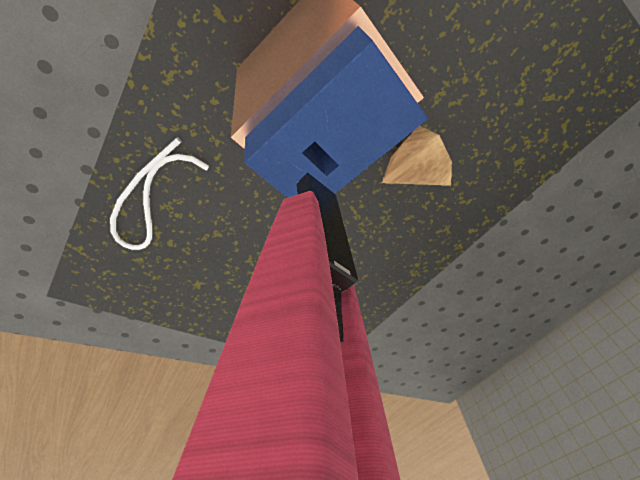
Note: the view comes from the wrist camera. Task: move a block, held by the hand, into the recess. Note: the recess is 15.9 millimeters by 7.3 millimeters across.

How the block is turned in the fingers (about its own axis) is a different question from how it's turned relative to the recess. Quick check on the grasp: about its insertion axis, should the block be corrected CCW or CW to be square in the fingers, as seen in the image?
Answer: CW

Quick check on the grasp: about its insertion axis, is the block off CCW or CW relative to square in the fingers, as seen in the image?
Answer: CCW

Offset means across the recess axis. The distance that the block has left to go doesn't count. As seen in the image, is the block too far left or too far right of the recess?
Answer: Too far left

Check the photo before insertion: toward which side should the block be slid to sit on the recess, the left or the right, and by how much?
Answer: The right, 4.7 mm

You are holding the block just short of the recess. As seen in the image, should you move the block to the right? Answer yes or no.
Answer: Yes

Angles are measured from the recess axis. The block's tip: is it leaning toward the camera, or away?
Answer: away

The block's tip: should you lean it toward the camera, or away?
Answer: toward

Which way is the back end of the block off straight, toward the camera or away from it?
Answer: Toward the camera, by 4°.

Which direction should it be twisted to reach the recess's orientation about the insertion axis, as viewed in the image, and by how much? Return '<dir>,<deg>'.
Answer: clockwise,5

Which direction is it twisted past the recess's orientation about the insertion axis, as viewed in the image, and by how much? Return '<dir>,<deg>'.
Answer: counterclockwise,5

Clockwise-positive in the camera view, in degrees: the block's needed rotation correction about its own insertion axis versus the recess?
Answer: 5°
